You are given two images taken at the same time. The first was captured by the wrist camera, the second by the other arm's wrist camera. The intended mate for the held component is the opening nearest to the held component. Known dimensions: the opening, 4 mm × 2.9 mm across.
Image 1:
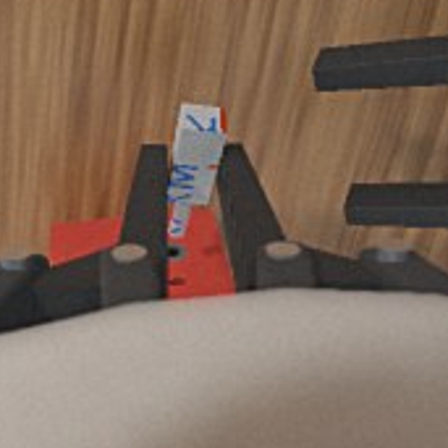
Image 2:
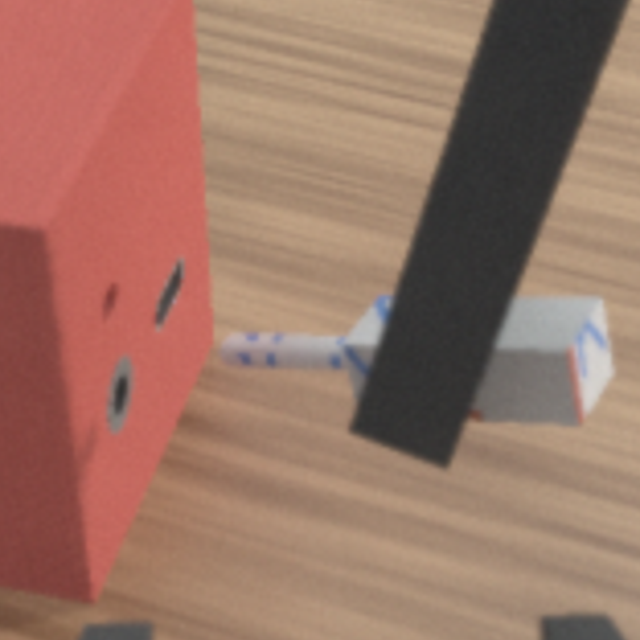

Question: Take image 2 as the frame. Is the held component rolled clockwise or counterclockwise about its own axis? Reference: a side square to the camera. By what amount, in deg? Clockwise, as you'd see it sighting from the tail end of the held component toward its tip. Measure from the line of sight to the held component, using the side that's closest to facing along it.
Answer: Can't tell exactly from this view: probably between 3.0 degrees clockwise and 44.0 degrees counterclockwise. I'd look again from closer, or from another side.
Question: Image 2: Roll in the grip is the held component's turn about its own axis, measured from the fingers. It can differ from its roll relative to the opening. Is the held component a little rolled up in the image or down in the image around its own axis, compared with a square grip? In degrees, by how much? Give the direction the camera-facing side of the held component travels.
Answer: Unclear from this view: somewhere between 6.0 degrees up and 36.0 degrees down. A closer look or another angle would help.
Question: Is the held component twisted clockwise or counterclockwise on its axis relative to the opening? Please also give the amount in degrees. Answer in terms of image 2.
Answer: Can't tell exactly from this view: somewhere between 23.0 degrees clockwise and 20.0 degrees counterclockwise. I'd look again from closer, or from another side.
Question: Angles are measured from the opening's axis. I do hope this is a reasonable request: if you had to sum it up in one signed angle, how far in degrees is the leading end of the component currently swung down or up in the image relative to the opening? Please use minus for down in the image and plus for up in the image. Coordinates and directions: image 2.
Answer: -6.0°
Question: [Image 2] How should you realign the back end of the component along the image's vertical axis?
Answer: Tilt it down
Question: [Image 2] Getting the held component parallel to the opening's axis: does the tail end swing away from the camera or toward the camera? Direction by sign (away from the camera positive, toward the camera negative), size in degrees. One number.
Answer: 15.8
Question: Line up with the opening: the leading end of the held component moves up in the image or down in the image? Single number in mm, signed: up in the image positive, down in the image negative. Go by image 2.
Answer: 2.5
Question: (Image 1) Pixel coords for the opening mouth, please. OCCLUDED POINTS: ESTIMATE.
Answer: [178, 281]
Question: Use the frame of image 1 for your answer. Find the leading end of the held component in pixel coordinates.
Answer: [176, 233]
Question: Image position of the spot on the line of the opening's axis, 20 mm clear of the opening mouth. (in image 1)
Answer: [176, 208]
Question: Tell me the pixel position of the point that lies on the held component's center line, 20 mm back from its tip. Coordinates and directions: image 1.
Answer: [191, 171]
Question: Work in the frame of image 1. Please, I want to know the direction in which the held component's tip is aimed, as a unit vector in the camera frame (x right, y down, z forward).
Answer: [-0.13, 0.70, 0.70]
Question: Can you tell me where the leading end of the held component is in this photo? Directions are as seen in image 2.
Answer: [227, 350]
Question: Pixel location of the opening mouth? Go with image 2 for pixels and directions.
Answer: [110, 303]
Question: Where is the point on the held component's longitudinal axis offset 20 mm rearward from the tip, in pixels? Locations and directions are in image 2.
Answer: [429, 356]
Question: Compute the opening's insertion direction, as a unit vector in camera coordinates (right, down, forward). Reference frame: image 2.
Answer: [-0.96, -0.18, 0.21]
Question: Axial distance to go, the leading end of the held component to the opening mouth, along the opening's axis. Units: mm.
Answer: 11.0 mm
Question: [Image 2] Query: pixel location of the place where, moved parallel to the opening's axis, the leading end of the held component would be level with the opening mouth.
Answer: [112, 332]
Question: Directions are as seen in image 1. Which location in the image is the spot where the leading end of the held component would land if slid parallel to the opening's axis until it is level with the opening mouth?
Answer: [177, 272]
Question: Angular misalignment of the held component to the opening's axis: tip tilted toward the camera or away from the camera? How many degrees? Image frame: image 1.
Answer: away, 13.9 degrees
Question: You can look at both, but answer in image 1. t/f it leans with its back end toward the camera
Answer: true
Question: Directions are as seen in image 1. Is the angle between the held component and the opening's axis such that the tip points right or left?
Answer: left
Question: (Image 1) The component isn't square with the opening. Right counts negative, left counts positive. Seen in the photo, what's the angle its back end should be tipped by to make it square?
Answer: 9.8°
